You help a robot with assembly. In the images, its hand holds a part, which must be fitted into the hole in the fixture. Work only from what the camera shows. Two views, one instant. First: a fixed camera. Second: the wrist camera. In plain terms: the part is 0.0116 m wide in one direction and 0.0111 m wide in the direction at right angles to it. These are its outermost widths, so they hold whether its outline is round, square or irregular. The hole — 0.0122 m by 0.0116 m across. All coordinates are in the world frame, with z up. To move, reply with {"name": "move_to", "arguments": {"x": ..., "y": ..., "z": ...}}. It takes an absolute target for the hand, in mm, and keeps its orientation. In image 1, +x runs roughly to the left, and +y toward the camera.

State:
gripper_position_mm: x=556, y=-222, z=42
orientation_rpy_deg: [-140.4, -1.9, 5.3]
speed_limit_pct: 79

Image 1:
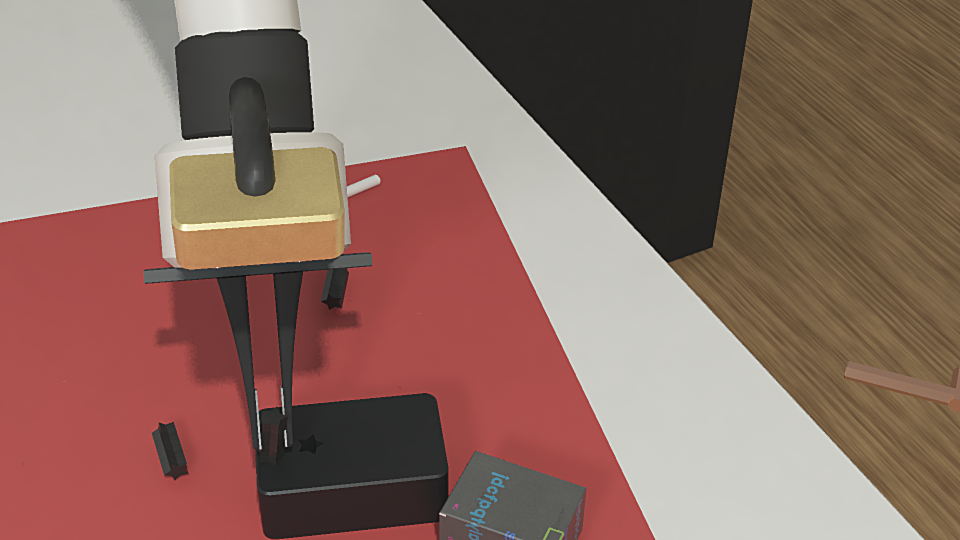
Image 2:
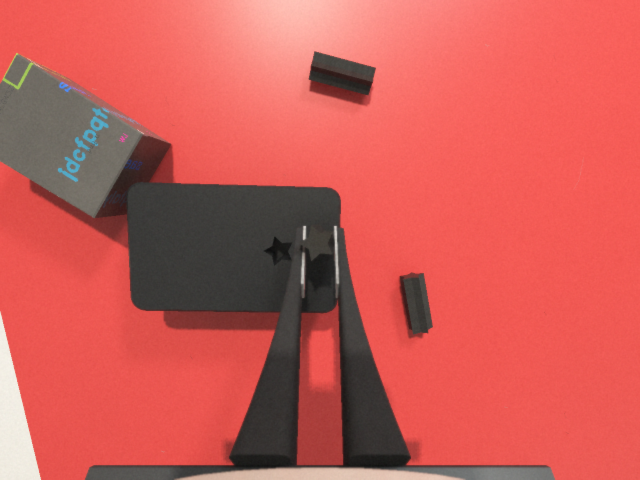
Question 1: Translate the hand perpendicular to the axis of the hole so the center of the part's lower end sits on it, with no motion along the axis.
{"name": "move_to", "arguments": {"x": 539, "y": -229, "z": 42}}
